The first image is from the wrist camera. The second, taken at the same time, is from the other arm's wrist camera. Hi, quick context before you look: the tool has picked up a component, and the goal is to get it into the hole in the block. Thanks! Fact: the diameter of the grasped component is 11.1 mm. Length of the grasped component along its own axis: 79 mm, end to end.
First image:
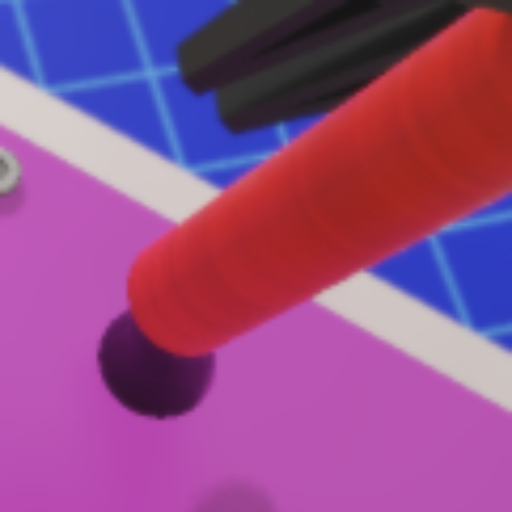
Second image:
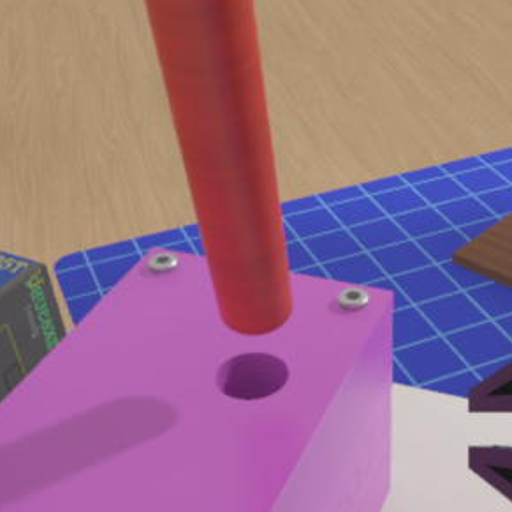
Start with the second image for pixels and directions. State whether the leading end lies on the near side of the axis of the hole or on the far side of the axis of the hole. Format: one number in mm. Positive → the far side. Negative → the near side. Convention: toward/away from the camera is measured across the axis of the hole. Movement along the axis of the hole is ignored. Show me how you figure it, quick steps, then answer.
The second image: leading end at (256, 310), hole at (252, 375)
The first image: leading end at (178, 299), hole at (157, 360)
Let g be the gap along the axis, d the offset away from the second image's camera, and s the offset to the right in the second image
s ≈ 1.9 mm
In the second image it looks 9.4 mm out along the axis: 0.77 g + 0.63 d - 0.01 s = 9.4
In the first image it looks -1.5 mm across the axis (right is positive): -0.84 d - 0.54 s = -1.5
Solving: g = 11.8 mm, d = 0.6 mm
Final answer: 0.6

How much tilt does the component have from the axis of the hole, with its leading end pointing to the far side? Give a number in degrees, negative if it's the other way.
14

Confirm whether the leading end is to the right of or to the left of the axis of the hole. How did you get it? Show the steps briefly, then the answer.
Leading end at (256, 310), hole at (252, 375)
Gap along the axis ≈ 11.8 mm
Pushed straight in, it lands at (264, 372)
Its miss has a component of 12.3 px right
Scale that way ≈ 6.34 px/mm
Offset = 12.3 / 6.34 = 1.9 mm
Final answer: right
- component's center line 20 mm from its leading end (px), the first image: (291, 228)
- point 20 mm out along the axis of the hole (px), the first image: (205, 287)
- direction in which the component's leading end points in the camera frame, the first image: [-0.39, 0.35, 0.85]
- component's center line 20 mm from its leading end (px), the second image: (238, 210)
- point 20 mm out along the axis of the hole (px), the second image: (238, 266)
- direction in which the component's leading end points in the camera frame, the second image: [0.03, 0.56, 0.83]
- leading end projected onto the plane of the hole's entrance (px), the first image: (152, 341)

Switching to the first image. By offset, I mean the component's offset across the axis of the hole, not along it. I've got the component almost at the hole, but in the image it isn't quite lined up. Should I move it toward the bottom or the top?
bottom

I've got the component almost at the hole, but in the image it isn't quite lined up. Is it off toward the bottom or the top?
top
